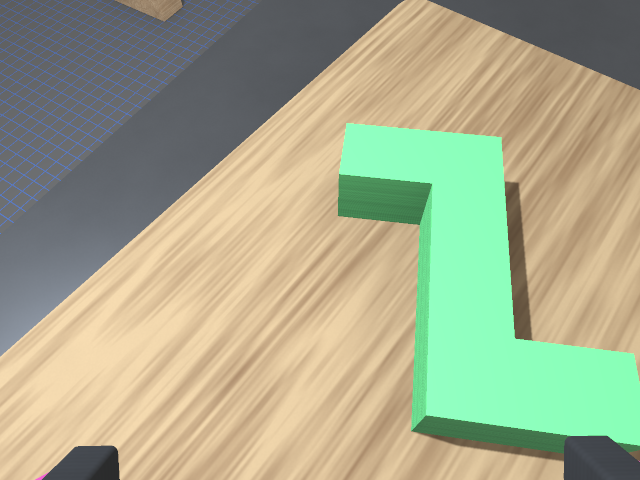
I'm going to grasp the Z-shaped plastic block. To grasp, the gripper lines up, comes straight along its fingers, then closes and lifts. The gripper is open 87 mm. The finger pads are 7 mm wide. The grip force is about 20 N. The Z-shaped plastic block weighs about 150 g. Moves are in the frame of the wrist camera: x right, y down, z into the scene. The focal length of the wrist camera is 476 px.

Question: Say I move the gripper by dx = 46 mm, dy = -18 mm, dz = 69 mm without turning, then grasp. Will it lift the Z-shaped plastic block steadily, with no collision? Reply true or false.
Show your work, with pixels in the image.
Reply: Open fingertips: (340, 319) and (594, 313)
Their height above the table: 28 mm
Way in: clear.
The fingers overlap it by 6 mm from their tips.
Width at the pads: 29 mm
Once gripped, the pads press on it about 10° from head-on.
Weight: about 150 g
Center of mass: (459, 272)
The pads can hold that.
Answer: true
